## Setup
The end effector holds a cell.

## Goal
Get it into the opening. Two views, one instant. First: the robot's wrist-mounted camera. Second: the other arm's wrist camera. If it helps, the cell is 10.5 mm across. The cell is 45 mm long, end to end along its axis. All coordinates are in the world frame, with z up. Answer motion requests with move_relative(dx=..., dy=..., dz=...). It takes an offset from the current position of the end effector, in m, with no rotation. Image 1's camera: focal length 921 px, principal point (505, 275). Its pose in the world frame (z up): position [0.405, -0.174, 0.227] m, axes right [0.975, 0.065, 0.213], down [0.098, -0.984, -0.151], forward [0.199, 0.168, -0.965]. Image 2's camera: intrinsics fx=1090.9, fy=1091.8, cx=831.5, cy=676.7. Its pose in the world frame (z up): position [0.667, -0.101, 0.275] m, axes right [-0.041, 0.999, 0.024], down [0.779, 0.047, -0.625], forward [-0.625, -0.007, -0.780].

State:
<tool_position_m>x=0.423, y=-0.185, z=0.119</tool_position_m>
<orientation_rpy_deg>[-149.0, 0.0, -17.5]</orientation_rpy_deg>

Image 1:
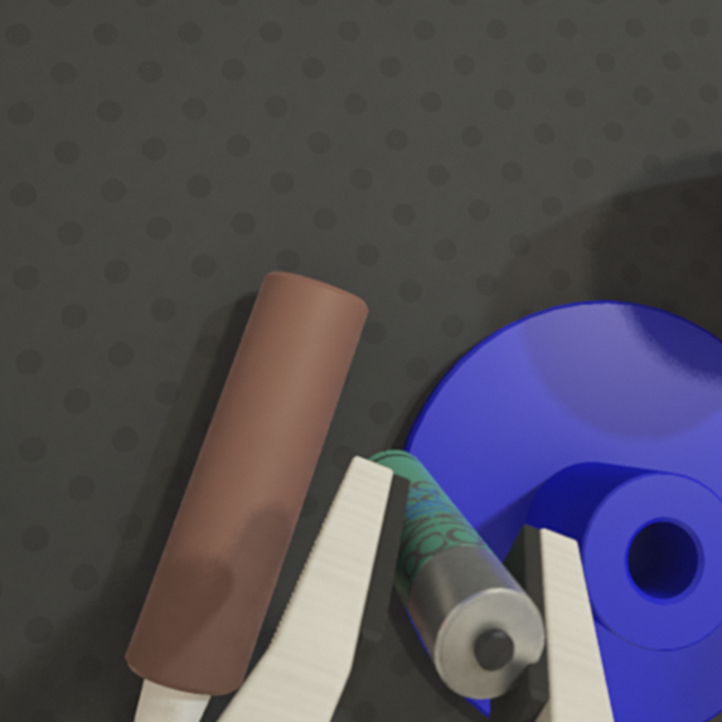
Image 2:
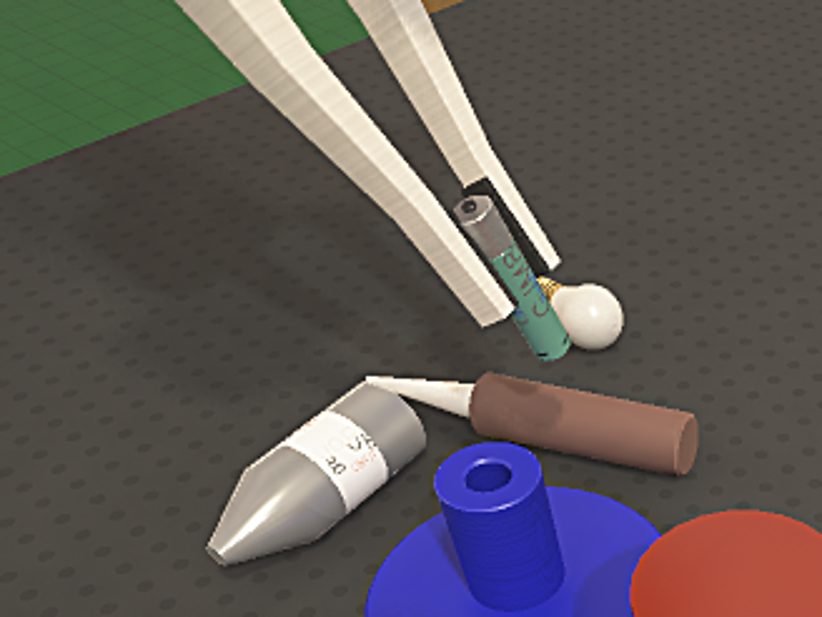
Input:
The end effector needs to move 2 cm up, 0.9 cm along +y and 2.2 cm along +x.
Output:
move_relative(dx=0.022, dy=0.009, dz=0.020)

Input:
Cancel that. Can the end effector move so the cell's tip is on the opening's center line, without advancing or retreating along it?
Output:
move_relative(dx=0.043, dy=-0.009, dz=0.000)
